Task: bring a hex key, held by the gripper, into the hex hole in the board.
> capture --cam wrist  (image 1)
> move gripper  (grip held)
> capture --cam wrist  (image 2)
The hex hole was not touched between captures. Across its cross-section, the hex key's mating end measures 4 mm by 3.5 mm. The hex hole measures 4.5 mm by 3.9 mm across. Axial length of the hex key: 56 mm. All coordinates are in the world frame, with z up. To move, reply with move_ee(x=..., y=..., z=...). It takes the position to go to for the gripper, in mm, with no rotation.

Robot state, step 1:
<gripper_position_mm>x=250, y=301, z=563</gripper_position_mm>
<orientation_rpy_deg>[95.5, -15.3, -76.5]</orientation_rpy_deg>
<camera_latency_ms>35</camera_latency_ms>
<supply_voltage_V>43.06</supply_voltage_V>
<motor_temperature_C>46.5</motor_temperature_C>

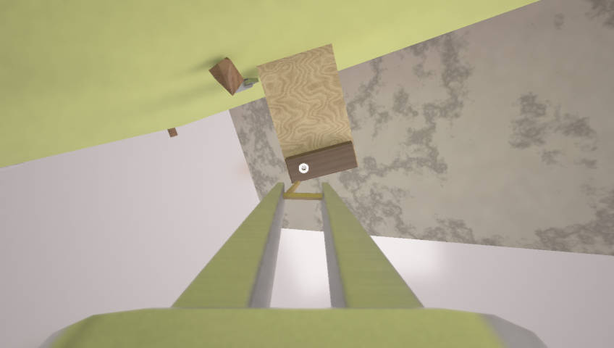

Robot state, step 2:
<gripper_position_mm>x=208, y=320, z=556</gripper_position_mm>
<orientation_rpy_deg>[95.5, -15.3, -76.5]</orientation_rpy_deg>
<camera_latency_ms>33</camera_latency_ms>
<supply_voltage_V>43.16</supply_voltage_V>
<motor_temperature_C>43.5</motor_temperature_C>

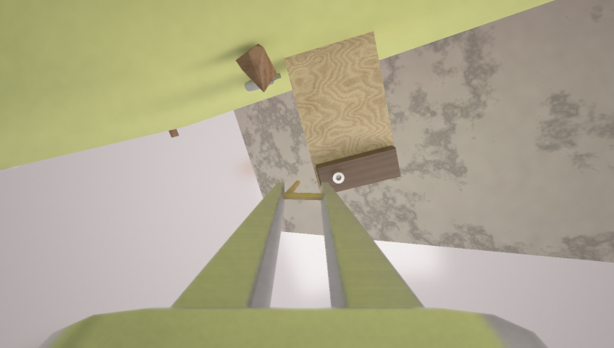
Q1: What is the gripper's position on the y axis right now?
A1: 320 mm

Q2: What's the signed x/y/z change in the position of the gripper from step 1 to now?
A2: x=-42, y=19, z=-7
